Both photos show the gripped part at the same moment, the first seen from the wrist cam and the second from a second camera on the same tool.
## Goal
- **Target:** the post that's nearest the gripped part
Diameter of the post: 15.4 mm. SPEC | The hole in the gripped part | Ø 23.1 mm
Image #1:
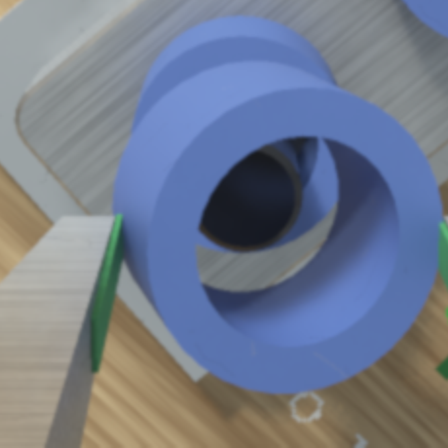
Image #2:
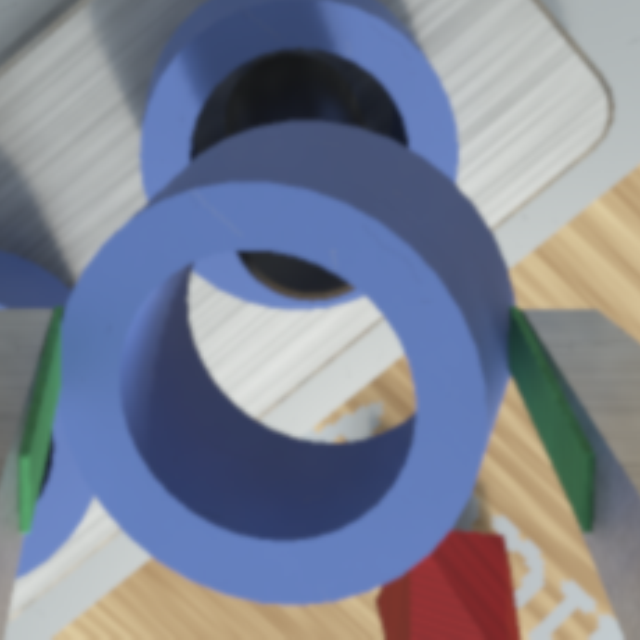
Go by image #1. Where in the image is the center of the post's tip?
(244,198)
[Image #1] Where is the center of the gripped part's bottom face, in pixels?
(248,198)
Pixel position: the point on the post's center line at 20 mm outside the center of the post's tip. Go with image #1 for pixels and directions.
(247,248)
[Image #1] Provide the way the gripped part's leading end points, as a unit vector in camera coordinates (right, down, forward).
[-0.27, -0.09, 0.96]
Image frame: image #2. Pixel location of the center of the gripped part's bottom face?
(319,312)
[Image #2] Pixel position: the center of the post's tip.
(313,223)
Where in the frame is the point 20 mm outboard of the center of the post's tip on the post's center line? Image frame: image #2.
(327,288)
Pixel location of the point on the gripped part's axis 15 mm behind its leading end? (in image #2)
(277,377)
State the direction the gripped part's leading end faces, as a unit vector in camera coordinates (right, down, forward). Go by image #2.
[0.27, -0.17, 0.95]
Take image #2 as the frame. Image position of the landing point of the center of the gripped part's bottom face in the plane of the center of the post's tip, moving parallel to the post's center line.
(310,267)
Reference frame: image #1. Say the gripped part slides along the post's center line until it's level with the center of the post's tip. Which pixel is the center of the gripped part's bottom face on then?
(246,167)
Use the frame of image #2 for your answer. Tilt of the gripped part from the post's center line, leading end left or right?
right
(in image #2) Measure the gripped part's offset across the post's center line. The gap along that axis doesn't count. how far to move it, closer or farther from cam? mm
closer, 4.0 mm
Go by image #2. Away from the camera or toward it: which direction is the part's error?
Away from the camera.
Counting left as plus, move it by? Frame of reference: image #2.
-1.0 mm
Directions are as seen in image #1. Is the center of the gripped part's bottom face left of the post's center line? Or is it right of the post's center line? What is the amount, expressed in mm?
right, 0.5 mm
